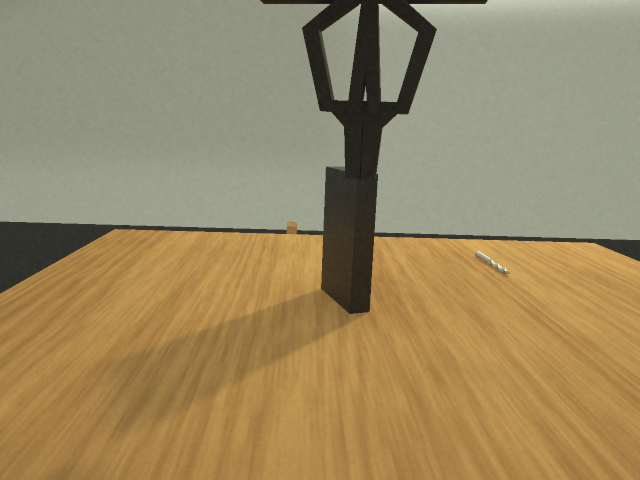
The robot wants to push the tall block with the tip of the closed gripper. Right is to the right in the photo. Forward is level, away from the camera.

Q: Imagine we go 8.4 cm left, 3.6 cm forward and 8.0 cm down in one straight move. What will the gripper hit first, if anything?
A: Nothing
